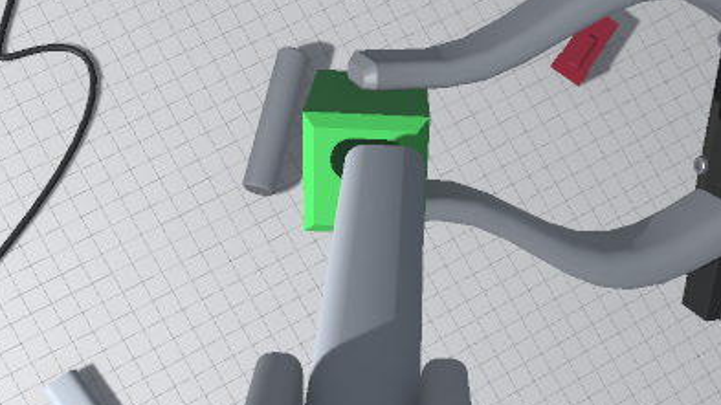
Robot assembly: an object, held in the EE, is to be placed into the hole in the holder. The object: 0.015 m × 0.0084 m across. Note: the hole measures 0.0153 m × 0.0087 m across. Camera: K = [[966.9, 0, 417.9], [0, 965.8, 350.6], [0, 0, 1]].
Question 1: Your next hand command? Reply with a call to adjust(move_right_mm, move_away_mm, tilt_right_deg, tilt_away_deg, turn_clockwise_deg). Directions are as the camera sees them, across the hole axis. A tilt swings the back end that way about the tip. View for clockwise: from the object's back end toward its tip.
adjust(-2.9, 1.6, 1, -10, 0)

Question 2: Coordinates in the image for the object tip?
(384,165)

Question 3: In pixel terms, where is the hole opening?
(369,161)

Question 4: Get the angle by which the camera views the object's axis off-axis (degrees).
27°

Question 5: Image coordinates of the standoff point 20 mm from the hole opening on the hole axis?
(366,194)

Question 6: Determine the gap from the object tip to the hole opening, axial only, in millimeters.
7.3 mm

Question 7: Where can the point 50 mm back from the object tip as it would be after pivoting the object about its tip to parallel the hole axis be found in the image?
(378,273)

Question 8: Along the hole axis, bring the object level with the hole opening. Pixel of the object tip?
(385,154)
